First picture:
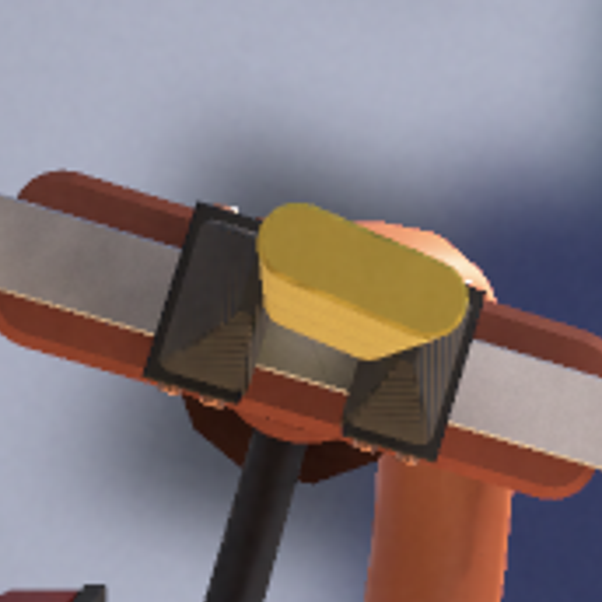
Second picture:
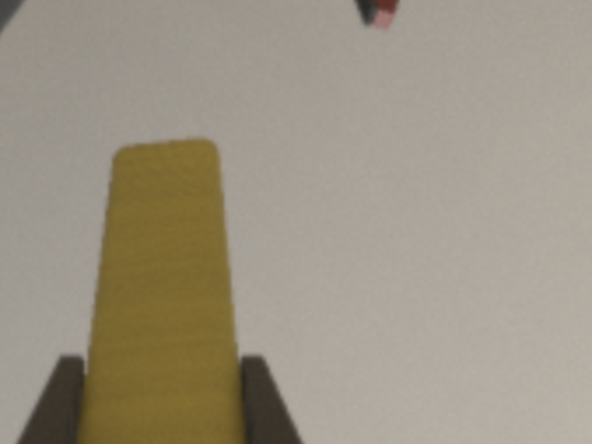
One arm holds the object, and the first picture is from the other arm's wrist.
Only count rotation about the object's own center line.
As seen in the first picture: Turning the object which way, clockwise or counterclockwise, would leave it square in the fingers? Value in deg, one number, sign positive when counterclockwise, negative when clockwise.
6
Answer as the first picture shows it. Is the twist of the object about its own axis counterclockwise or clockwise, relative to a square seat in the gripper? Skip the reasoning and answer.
clockwise
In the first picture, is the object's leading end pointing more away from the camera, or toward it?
toward
